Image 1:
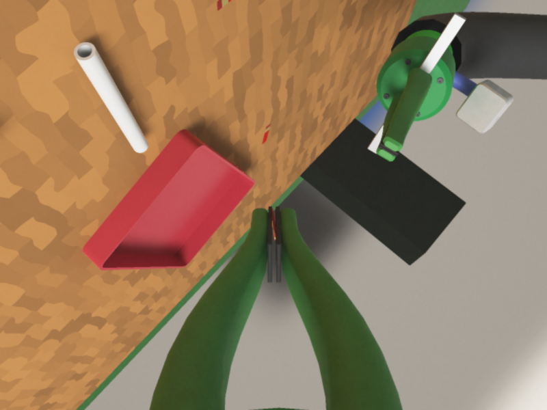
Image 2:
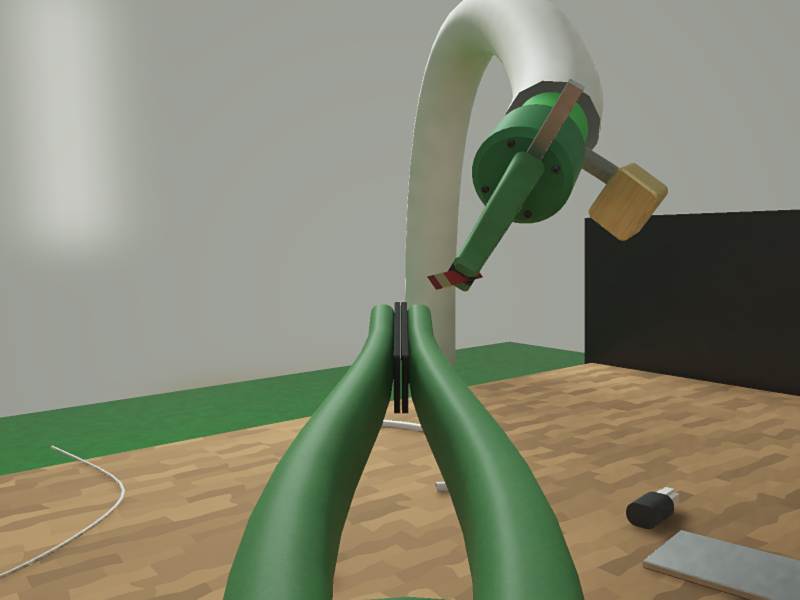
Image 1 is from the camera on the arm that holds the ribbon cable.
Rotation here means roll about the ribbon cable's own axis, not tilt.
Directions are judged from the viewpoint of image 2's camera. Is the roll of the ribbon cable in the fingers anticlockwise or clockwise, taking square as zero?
Clockwise

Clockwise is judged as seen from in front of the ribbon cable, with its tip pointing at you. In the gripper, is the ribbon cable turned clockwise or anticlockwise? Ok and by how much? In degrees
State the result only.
Clockwise, 8 degrees

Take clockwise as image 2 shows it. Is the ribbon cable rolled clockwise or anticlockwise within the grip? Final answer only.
Clockwise
